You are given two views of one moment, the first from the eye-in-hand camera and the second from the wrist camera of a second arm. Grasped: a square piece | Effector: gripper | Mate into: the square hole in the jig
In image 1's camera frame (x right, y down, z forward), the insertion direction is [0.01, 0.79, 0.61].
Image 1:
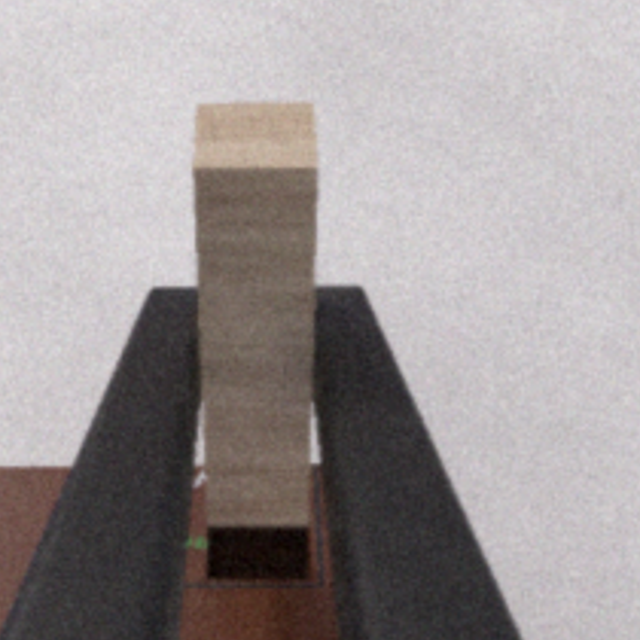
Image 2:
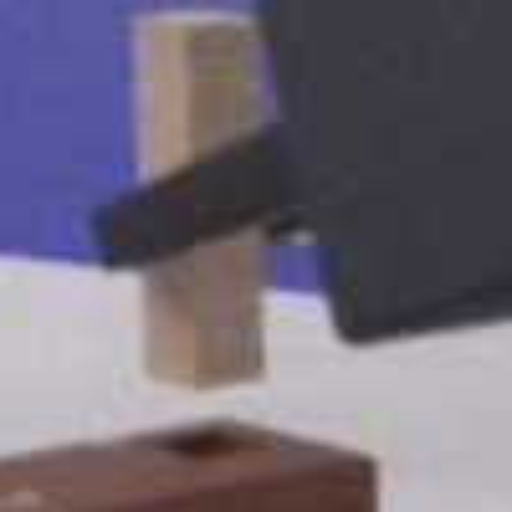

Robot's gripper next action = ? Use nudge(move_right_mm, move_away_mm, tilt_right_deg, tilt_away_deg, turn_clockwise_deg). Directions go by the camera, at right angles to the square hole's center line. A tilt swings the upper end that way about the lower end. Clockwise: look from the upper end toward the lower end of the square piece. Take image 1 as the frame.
nudge(0.1, 0.1, 0, 0, 0)

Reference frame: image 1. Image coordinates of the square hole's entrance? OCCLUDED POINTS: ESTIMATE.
(258, 539)

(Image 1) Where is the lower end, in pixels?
(257, 487)

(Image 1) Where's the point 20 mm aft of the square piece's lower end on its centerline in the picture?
(256, 325)

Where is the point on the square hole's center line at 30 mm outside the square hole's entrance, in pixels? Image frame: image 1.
(257, 301)

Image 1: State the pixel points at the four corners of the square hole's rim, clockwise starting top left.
(208, 500), (308, 499), (312, 580), (205, 580)

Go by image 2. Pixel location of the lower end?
(205, 378)

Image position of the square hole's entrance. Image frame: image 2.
(206, 444)

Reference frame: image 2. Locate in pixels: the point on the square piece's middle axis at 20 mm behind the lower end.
(200, 197)

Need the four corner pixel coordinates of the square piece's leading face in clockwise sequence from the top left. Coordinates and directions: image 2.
(144, 378), (213, 366), (265, 379), (196, 391)

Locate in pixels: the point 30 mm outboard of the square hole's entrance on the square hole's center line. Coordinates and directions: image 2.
(199, 173)

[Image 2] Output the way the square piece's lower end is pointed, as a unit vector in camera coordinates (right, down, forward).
[-0.03, 0.96, 0.27]

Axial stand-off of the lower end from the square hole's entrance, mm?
7.5 mm

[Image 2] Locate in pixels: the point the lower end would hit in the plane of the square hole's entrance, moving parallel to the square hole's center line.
(206, 445)

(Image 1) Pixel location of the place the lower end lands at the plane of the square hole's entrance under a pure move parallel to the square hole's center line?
(257, 540)

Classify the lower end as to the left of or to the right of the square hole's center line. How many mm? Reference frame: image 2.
0.0 mm

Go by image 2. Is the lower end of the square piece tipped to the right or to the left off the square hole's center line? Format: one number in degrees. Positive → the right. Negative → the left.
0

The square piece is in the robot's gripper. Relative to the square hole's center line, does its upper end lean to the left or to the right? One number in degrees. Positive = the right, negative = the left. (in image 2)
0
